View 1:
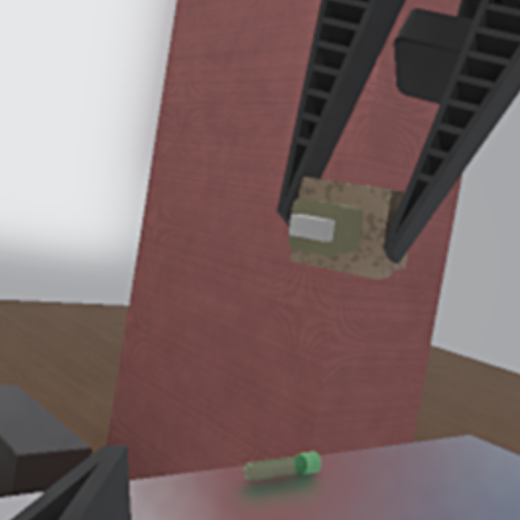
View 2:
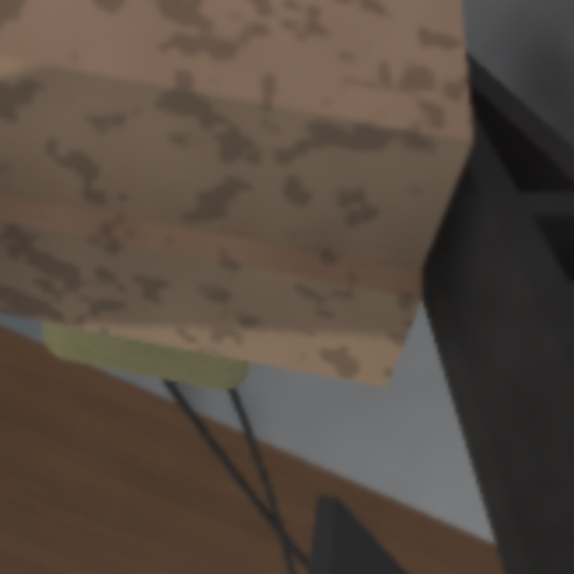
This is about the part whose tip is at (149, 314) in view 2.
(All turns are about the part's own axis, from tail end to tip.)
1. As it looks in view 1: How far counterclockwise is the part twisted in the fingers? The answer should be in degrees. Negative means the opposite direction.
+8
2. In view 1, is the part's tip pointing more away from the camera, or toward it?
Toward
